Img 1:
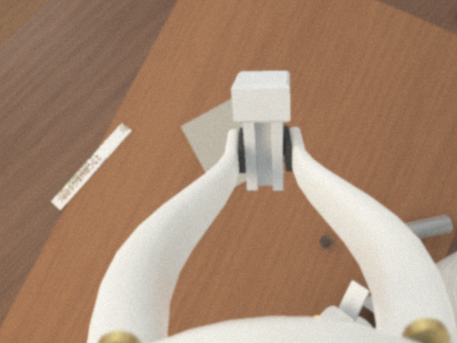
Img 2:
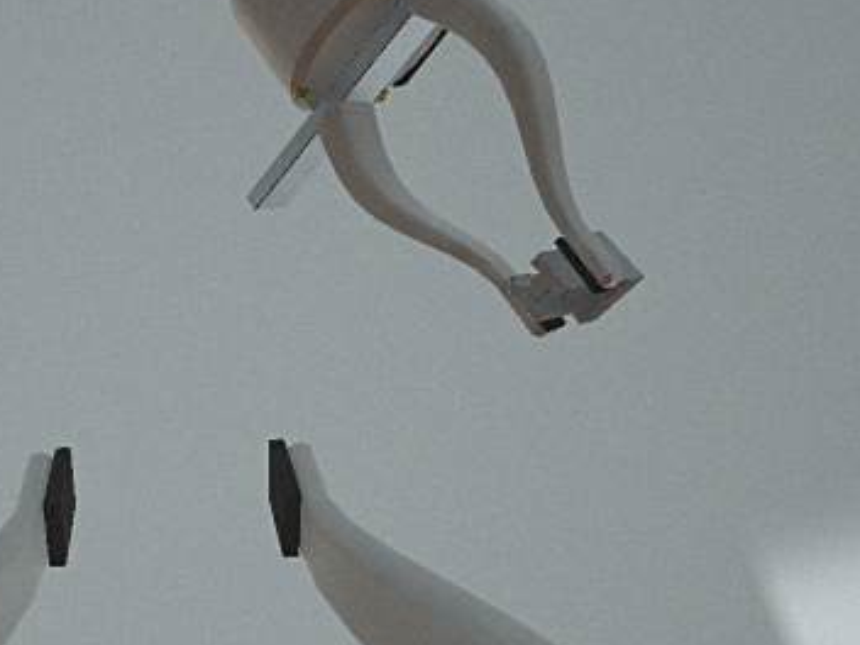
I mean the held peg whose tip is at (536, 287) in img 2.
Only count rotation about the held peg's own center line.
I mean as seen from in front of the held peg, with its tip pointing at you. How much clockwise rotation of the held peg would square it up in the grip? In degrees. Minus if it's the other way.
4

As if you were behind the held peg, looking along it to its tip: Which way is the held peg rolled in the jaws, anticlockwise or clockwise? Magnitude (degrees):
clockwise, 4°
